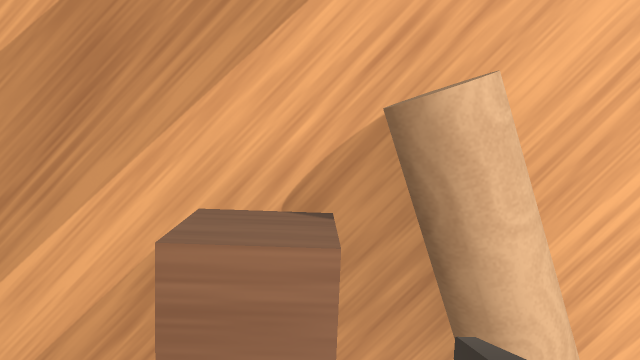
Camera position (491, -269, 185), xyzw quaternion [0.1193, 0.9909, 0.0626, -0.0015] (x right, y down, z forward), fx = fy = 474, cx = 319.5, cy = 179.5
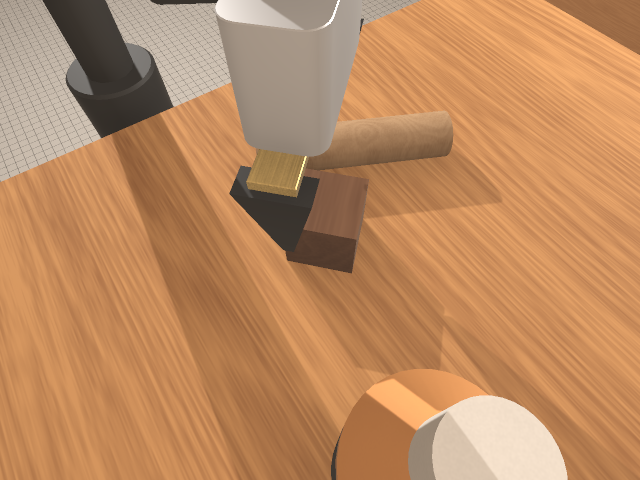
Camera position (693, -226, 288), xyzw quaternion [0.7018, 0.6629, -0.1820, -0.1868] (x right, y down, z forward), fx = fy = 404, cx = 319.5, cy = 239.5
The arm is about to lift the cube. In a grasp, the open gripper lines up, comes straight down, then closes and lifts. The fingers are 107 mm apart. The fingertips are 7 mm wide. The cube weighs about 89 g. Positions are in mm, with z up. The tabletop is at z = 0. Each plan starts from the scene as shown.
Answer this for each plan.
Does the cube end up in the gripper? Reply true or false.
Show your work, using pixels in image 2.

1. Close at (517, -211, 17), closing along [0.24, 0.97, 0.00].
Open fingertips: (265, 210) and (396, 230)
Their height above the table: 17 mm
Way in: clear.
The fingers overlap it by 36 mm from their tips.
Width at the pads: 53 mm
Once gripped, the pads press on it head-on.
Weight: about 89 g
Center of mass: (326, 221), 8 mm horizontally from the middle of where it's gripped
The pads can hold that.
Answer: true

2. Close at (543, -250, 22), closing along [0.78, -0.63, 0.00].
Open fingertips: (232, 301) and (321, 200)
Their height above the table: 22 mm
Way in: a finger hits the cube at (318, 175).
Answer: false

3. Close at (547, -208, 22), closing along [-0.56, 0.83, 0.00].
Open fingertips: (276, 288) and (388, 213)
Their height above the table: 22 mm
Way in: clear.
The fingers overlap it by 31 mm from their tips.
They meet a corner or a slope.
That's too steep for friction to hold.
Answer: false

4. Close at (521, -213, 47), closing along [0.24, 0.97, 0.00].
Open fingertips: (257, 191) and (401, 213)
Their height above the table: 47 mm
Way in: clear.
The fingers overlap it by 6 mm from their tips.
Width at the pads: 52 mm
Once gripped, the pads press on it head-on.
Weight: about 89 g
Center of mass: (326, 221), 4 mm horizontally from the middle of where it's gripped
The pads can hold that.
Answer: true

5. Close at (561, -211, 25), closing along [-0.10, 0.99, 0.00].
Open fingertips: (259, 276) and (404, 254)
Their height above the table: 25 mm
Way in: clear.
The fingers overlap it by 27 mm from their tips.
They meet a corner or a slope.
That's too steep for friction to hold.
Answer: false
